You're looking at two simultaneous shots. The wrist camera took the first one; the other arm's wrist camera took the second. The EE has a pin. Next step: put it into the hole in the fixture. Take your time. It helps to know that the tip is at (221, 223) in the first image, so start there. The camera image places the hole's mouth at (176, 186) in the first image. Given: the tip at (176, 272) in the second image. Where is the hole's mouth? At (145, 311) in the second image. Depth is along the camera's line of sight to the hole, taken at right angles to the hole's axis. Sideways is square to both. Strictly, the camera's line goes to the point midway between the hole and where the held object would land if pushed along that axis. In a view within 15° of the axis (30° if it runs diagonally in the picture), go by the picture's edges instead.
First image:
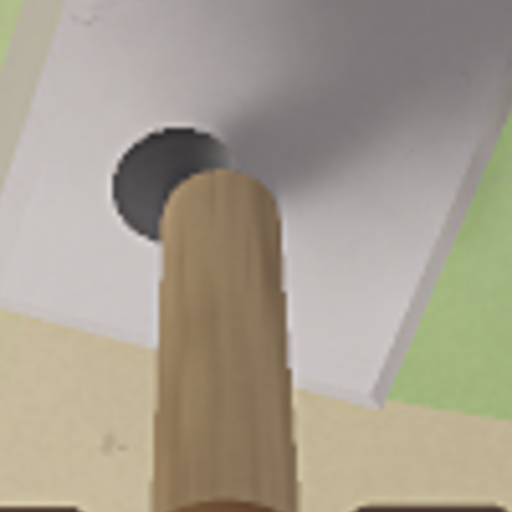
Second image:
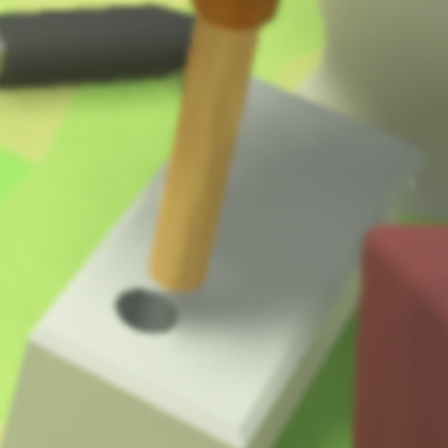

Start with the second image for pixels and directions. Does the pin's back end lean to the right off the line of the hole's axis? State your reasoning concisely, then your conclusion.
Tip at (176, 272)
30 mm back along its center line: (221, 63)
If it were straight, that would be at (243, 68)
The difference has a component of 22.7 px to the left
At about 9.9 px/mm, that's 22.7 / 9.9 = 2.3 mm
Its back end leans asin(2.3 / 30) = 4° that way, so its tip points to the right
Final answer: no
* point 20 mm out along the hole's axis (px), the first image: (202, 343)
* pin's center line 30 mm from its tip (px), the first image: (225, 498)
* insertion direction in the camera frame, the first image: [0.07, -0.45, 0.89]
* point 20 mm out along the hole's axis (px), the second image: (186, 183)
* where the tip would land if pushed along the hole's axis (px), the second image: (163, 312)
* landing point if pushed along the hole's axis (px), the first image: (211, 177)
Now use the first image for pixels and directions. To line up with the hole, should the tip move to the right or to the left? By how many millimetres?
left, 2.1 mm
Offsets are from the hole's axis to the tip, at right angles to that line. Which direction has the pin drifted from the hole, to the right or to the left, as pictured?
It has drifted to the right.
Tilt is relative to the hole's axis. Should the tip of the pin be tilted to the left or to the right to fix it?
The tip should be tilted to the left.
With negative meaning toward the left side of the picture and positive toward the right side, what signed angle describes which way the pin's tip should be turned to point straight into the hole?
-4°
